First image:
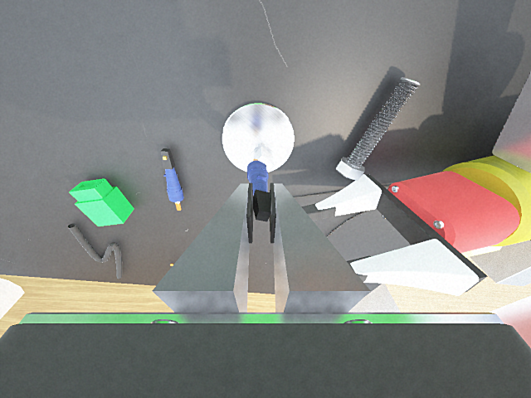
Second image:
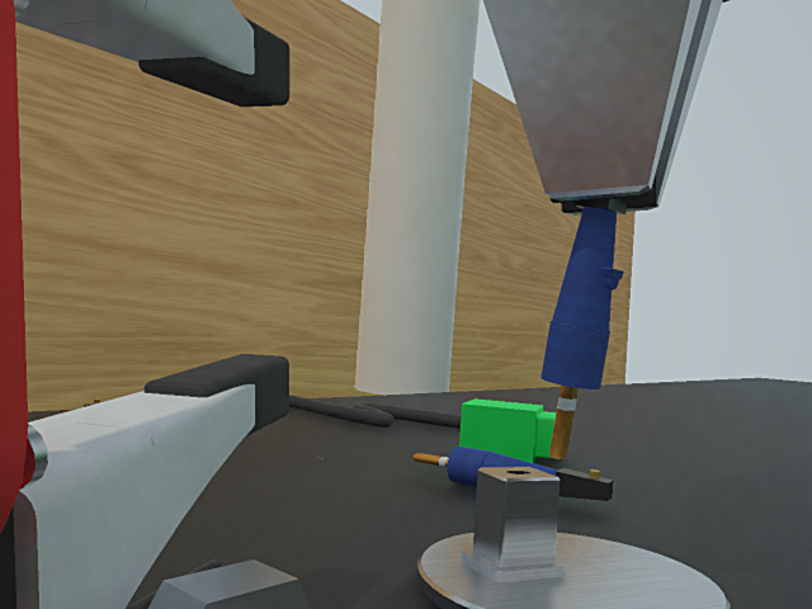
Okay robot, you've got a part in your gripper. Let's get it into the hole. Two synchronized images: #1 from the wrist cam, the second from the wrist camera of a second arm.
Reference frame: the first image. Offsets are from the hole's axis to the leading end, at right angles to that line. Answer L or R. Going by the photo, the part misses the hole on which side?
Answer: L
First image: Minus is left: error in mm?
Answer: -5.5 mm
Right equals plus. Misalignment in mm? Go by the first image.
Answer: -5.5 mm
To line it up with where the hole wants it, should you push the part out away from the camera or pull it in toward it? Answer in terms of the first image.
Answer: Push out
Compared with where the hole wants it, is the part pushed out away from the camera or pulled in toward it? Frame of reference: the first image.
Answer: Pulled in
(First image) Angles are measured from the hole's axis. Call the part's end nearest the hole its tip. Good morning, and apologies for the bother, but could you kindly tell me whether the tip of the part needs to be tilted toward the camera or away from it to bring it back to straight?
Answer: Toward
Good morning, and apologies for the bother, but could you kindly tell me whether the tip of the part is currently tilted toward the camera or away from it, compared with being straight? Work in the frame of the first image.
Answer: Away
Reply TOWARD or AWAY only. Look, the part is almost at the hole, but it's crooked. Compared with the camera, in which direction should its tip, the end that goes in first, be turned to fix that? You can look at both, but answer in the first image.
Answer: TOWARD
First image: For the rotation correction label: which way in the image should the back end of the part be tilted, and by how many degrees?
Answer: Left, 3°
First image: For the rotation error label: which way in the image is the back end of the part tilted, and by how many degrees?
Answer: Right, 3°
